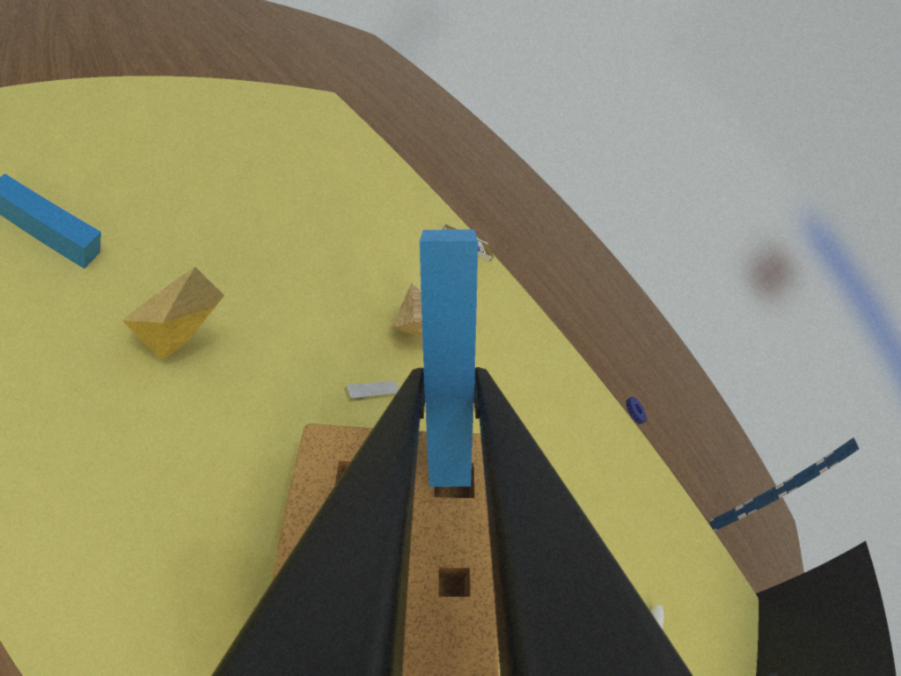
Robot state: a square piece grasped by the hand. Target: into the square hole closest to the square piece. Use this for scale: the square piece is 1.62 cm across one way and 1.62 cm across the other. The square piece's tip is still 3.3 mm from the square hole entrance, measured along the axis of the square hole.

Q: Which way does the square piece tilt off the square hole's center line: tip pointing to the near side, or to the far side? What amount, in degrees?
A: near side, 17.8°
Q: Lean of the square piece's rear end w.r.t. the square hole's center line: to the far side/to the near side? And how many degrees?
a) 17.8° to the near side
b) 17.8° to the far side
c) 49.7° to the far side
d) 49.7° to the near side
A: b
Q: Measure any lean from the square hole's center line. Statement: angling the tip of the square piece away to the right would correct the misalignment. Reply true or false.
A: false
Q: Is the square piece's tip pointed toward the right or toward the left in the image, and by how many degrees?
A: Toward the right, 6.5°
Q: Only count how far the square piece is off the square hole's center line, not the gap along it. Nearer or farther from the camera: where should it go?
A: nearer
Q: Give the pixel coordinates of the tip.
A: (449, 472)
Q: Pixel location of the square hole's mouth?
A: (454, 479)
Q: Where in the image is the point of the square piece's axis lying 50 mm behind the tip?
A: (449, 367)
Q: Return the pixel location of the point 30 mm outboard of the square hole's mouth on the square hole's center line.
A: (460, 444)
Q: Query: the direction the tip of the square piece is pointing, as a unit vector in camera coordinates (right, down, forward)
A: [0.00, 0.89, 0.45]
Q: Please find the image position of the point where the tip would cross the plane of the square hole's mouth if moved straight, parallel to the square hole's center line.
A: (449, 475)
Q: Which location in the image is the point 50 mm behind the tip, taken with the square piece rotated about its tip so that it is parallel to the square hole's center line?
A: (460, 401)
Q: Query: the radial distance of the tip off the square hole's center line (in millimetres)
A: 2.9 mm
